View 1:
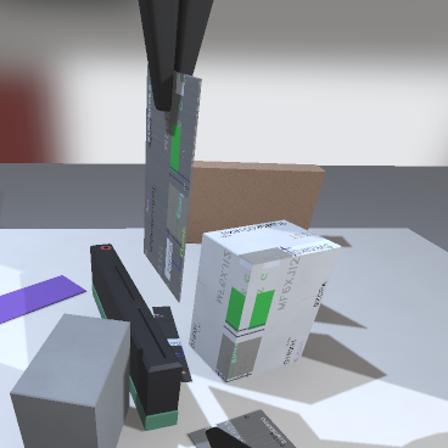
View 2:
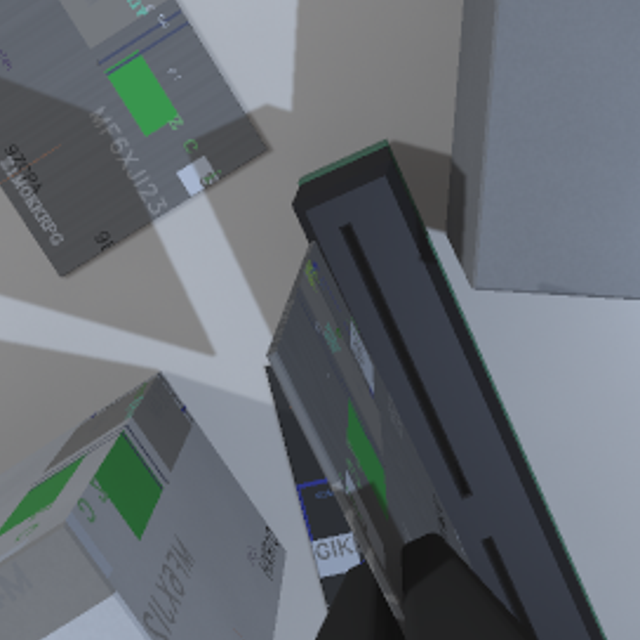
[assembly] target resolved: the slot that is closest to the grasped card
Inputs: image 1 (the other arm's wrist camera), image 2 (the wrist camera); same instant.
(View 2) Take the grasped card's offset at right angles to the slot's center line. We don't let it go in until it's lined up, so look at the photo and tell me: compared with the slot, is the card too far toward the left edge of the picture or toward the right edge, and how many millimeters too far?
Toward the left edge, 4.0 mm
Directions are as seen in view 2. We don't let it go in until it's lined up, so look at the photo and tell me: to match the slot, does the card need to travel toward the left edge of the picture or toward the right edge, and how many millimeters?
Toward the right edge, 4.0 mm
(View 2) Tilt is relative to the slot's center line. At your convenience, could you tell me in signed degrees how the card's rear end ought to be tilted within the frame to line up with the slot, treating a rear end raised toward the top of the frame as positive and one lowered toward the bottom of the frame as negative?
-3.0°
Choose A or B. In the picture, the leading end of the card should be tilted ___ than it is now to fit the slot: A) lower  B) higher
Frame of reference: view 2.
B
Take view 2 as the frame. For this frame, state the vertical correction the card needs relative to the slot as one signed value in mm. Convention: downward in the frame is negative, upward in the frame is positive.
-3.5 mm
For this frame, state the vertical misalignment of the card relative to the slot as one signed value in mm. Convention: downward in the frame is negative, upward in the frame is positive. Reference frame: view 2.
+3.5 mm
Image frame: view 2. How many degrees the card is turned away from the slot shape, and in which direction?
1.5° counterclockwise
